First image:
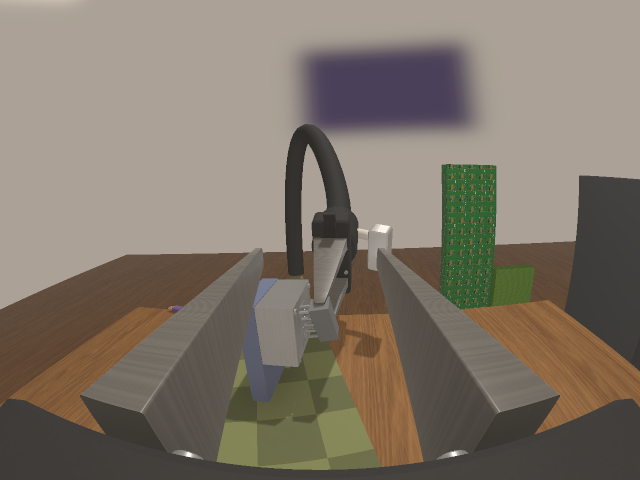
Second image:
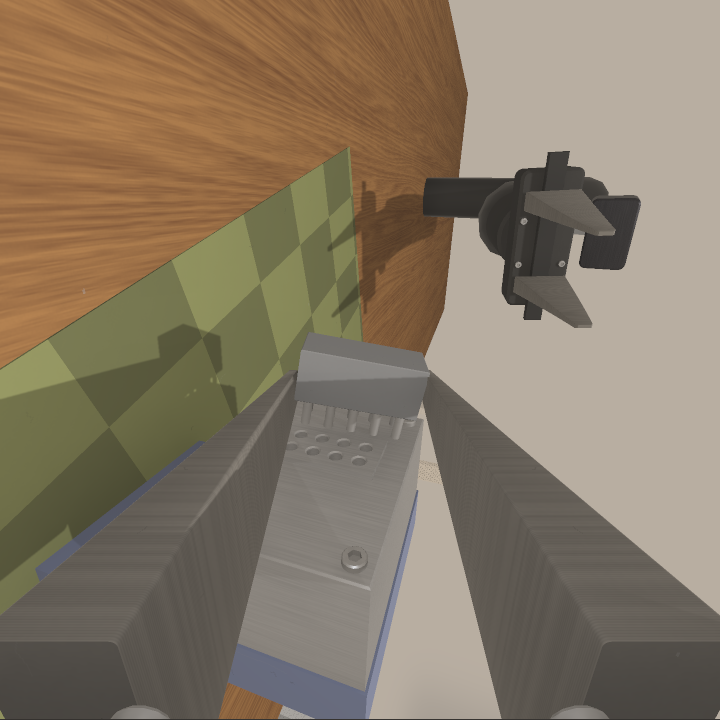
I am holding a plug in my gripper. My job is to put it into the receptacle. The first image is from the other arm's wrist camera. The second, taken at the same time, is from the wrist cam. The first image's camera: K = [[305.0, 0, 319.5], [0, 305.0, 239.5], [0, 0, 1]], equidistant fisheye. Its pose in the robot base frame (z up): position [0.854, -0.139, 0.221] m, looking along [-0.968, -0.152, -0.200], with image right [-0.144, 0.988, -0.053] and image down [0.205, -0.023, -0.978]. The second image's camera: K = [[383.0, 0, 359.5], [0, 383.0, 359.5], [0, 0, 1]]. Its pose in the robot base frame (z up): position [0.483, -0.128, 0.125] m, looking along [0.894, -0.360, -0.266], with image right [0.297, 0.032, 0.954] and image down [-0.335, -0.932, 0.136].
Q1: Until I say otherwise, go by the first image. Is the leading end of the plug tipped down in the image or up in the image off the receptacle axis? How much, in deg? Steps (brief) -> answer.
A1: Leading end at (304, 322)
20 mm back along its center line: (325, 319)
If it were straight, that would be at (325, 322)
The difference has a component of 3.0 px up in the image
At about 1.05 px/mm, that's 3.0 / 1.05 = 2.9 mm
Its tail end leans asin(2.9 / 20) = 8° that way, so its leading end points down in the image
Answer: 8 deg down
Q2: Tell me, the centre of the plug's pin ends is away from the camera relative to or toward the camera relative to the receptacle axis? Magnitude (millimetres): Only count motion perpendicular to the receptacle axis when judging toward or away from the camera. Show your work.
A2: The first image: leading end at (304, 322), receptacle at (304, 323)
The second image: leading end at (350, 423), receptacle at (317, 444)
Let g be the gap along the axis, d the offset away from the first image's camera, and s the offset downward in the first image
s ≈ -1.2 mm
In the first image it looks 0.2 mm out along the axis: 0.98 g + 0.2 d = 0.2
In the second image it looks 11.9 mm across the axis (right is positive): -0.78 d - 0.63 s = 11.9
Solving: g = 3.1 mm, d = -14.3 mm
Answer: 14.3 mm toward
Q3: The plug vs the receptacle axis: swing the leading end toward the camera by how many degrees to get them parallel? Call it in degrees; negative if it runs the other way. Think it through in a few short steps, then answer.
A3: If it were straight, the plug would be seen about 78° from end-on
It's seen about 74° from end-on
Its tail end leans 78 - 74 = 4° toward the camera, so its leading end points away from the camera
Answer: 4
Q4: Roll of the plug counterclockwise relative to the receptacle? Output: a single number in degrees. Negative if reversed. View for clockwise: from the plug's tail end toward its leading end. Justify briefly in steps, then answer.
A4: Across its leading end, its midline runs from (299, 309) to (309, 334)
Matched to the receptacle, that would run from (300, 306) to (308, 338)
So it's rolled about 17° counterclockwise
Answer: 17
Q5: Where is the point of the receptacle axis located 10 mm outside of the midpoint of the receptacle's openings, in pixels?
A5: (314, 323)
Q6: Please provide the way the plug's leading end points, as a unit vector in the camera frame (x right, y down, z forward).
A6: [-0.97, 0.18, 0.19]
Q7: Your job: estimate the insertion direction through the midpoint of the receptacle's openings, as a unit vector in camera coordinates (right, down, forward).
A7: [-0.99, 0.02, 0.15]
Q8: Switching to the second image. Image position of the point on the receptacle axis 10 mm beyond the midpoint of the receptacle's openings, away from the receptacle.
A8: (317, 418)
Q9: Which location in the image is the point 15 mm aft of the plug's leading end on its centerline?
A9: (358, 386)
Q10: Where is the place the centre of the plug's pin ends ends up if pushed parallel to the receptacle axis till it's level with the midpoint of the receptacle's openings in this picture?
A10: (350, 430)
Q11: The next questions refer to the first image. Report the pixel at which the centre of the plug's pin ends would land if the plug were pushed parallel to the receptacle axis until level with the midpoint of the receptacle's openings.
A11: (301, 322)
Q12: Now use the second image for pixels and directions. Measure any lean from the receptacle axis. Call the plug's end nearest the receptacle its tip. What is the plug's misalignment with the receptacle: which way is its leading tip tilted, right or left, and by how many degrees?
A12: Left, 9 degrees
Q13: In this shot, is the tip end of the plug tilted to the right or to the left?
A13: It's tilted to the left.
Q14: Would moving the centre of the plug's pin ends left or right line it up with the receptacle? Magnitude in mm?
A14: 11.4 mm left
